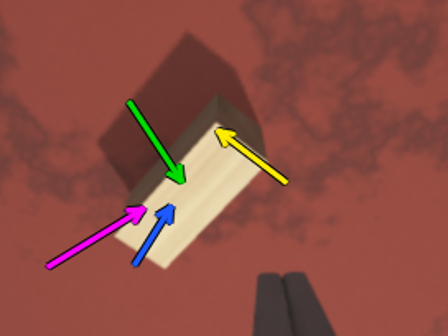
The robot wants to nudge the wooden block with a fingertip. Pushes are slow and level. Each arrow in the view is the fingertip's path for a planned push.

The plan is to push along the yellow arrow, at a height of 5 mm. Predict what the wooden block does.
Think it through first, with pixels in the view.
The push goes from [285, 181] to [218, 131].
In the view, it goes mostly left.
The center of mass is at [191, 179]. Projected to the push's height, it's at [193, 167].
The push's line passes above the center of mass.
Pushing left, above the center of mass, turns it counterclockwise.
Answer: It slides, and turns counterclockwise by about 40° (seen from above).
